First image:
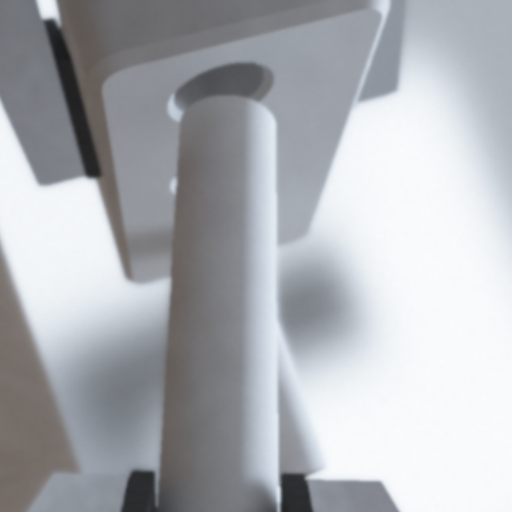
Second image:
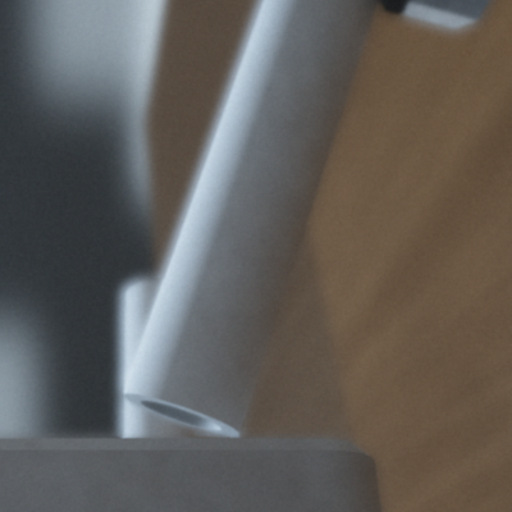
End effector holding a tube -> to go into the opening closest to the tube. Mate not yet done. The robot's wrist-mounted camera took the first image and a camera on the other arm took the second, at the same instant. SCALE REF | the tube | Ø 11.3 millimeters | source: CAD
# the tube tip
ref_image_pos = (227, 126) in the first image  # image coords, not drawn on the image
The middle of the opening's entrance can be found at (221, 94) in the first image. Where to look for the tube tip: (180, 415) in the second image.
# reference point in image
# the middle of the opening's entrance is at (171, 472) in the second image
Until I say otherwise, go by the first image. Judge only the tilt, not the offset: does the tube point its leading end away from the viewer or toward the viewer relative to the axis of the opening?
away
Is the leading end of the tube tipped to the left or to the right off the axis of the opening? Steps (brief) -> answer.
Leading end at (227, 126)
30 mm back along its center line: (221, 360)
If it were straight, that would be at (313, 364)
The difference has a component of 82.0 px to the left
At about 9.6 px/mm, that's 82.0 / 9.6 = 8.5 mm
Its rear end leans asin(8.5 / 30) = 16° that way, so its leading end points to the right
Answer: right
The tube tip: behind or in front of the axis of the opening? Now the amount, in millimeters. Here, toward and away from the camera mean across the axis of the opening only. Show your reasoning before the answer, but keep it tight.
The first image: leading end at (227, 126), opening at (221, 94)
The second image: leading end at (180, 415), opening at (171, 472)
Let g be the gap along the axis, d the offset away from the first image's camera, and s the offset to the right in the first image
s ≈ -0.6 mm
In the first image it looks 3.7 mm out along the axis: 0.88 g + 0.47 d = 3.7
In the second image it looks 5.1 mm out along the axis: 0.97 g - 0.23 d + 0.06 s = 5.1
Solving: g = 5.0 mm, d = -1.4 mm
Answer: in front, 1.4 mm
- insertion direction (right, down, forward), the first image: [-0.31, -0.89, 0.32]
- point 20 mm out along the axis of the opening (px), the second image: (168, 274)
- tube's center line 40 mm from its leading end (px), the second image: (307, 40)
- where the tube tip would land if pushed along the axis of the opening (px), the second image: (181, 469)
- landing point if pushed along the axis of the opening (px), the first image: (214, 91)
